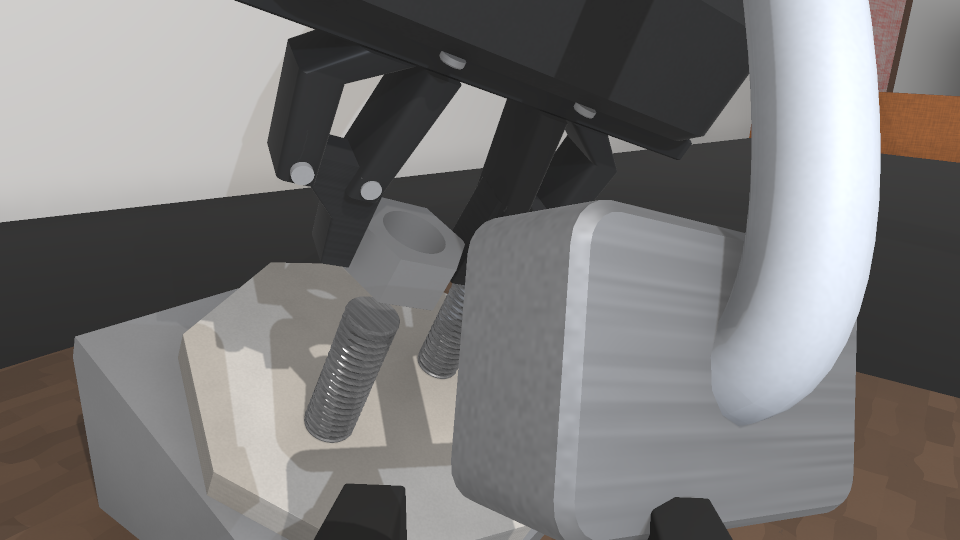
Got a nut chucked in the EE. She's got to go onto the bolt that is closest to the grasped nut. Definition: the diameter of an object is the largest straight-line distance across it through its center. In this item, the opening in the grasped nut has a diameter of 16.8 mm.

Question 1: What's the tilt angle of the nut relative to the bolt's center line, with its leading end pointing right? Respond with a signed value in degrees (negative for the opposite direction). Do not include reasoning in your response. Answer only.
-4
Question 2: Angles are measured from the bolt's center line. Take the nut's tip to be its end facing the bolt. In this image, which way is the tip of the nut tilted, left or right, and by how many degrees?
Left, 4 degrees
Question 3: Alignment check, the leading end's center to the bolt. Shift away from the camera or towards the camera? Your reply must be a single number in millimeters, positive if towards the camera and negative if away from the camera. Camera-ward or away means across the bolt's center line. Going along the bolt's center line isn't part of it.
-4.5
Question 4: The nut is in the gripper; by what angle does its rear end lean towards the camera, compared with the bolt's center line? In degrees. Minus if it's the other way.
-2
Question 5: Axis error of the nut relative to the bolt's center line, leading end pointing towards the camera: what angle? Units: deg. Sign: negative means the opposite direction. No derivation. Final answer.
2
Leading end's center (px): (393, 273)
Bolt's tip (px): (373, 313)
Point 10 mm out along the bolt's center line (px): (385, 286)
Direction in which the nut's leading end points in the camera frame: [-0.46, 0.75, 0.47]
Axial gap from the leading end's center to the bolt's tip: 18.0 mm
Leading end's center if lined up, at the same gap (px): (394, 263)
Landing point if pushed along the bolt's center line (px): (371, 324)
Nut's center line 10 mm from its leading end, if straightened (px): (405, 242)
